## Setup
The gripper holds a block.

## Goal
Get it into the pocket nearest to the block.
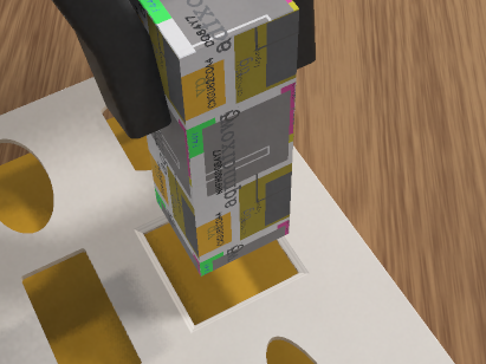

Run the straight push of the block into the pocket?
Yes. It's lined up and straight, so guide it straight in.
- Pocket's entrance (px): (219, 250)
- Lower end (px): (221, 217)
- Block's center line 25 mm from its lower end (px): (218, 162)
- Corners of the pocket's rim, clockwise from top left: (142, 231), (241, 185), (299, 271), (194, 324)
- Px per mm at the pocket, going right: 3.6
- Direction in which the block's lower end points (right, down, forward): [0.05, 0.64, 0.76]
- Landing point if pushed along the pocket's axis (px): (224, 257)
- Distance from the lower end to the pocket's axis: 2.5 mm
